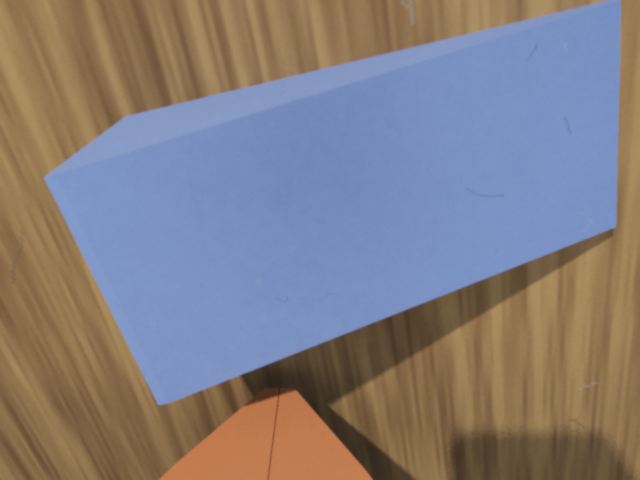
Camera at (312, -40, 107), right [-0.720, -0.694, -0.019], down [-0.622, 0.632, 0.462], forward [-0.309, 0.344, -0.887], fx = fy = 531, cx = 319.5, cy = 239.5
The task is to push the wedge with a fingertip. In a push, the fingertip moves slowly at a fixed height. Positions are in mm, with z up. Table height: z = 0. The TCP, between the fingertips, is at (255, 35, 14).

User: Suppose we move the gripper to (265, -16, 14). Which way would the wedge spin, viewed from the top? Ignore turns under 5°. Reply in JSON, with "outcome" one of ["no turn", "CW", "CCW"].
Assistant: {"outcome": "CCW"}

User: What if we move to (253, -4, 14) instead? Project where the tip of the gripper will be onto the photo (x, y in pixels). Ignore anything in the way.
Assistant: (408, 315)

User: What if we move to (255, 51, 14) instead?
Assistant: (235, 442)
